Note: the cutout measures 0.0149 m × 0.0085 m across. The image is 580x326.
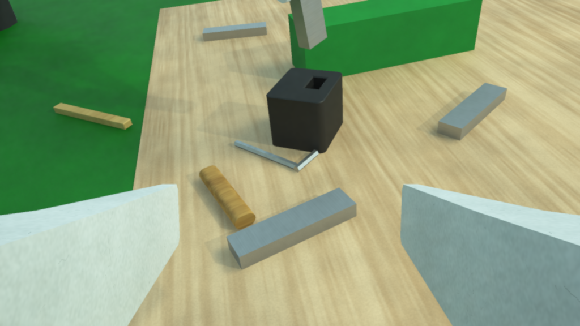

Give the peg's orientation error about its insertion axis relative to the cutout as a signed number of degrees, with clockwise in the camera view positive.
22°
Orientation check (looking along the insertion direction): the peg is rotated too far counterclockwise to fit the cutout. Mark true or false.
False
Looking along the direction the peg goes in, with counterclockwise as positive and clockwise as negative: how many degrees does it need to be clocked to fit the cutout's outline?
22°
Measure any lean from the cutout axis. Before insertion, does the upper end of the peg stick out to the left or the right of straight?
left
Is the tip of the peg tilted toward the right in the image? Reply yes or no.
yes
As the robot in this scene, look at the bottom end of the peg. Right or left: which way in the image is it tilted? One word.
right
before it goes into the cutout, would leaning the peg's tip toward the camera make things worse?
no
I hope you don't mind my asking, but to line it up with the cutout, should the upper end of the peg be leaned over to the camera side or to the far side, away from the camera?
Far side
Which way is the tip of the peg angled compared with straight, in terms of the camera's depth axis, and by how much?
Away from the camera, 5°
